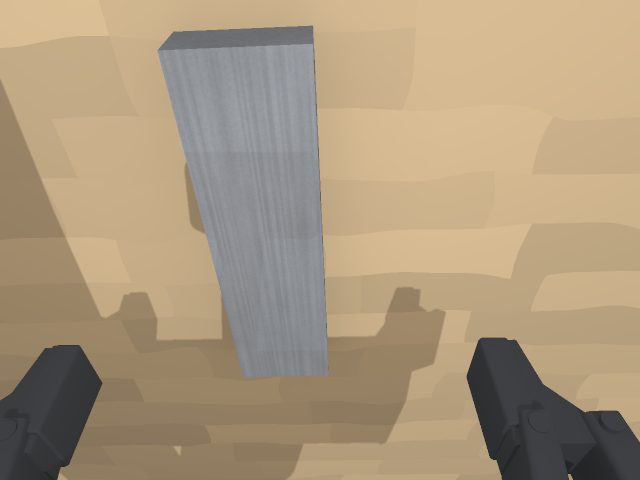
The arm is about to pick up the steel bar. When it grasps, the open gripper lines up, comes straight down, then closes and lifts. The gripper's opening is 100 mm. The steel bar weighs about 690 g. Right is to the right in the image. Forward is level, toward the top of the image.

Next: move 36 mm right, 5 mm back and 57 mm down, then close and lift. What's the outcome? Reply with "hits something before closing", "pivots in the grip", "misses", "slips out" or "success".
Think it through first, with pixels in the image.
Open fingertips: [255, 240] and [526, 234]
Their height above the table: 4 mm
Way in: a finger hits the steel bar at [245, 243].
Answer: hits something before closing

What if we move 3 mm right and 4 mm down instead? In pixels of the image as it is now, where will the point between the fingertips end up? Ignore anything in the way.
[294, 348]

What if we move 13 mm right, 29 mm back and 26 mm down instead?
[326, 346]

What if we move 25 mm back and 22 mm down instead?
[289, 348]

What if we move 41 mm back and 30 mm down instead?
[292, 359]

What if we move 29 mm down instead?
[286, 283]

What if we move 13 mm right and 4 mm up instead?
[332, 372]
